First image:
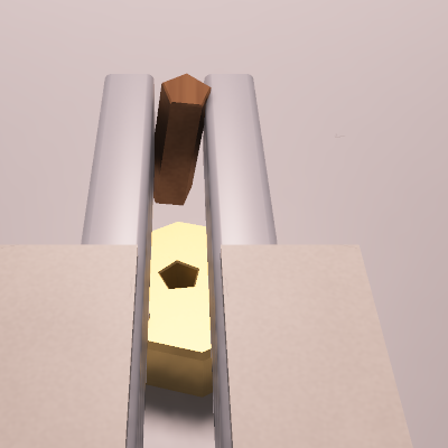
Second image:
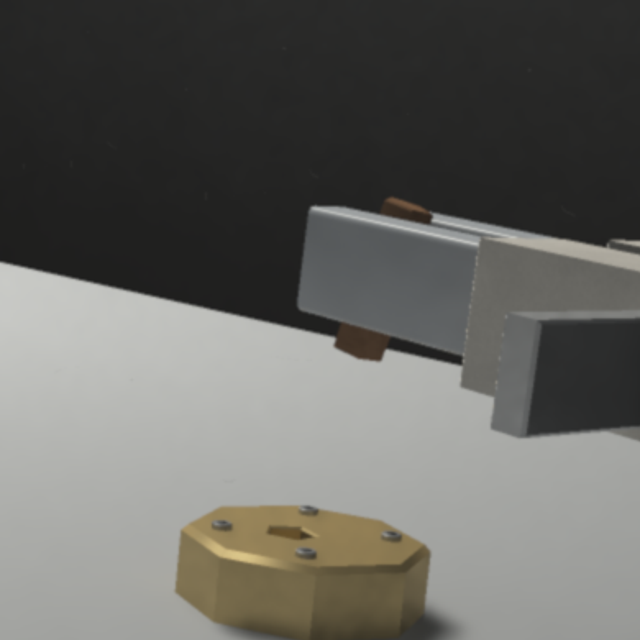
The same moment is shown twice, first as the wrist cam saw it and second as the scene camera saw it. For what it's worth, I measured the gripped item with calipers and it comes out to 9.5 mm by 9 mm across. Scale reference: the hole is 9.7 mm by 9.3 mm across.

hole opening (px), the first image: (179, 275)
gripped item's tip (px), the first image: (169, 190)
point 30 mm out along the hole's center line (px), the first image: (179, 180)
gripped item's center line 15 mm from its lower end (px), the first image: (177, 141)
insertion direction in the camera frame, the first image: [0.00, 0.84, 0.54]
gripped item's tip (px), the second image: (355, 353)
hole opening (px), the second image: (291, 532)
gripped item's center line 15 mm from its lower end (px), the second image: (382, 277)
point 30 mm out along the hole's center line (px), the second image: (306, 381)
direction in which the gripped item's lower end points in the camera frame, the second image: [-0.31, 0.93, 0.19]
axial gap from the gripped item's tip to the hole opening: 38.2 mm
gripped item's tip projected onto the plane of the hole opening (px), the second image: (334, 553)
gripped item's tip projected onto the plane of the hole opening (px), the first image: (171, 318)
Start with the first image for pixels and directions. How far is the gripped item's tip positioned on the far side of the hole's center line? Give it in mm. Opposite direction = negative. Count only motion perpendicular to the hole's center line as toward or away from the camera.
-14.6
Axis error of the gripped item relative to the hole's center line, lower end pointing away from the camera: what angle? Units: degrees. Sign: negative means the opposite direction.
12
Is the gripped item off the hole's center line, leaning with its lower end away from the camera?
yes
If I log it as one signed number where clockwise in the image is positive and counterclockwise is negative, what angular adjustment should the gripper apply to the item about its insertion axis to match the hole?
-7°
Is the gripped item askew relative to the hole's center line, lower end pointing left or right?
left
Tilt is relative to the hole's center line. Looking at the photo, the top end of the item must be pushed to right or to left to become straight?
left
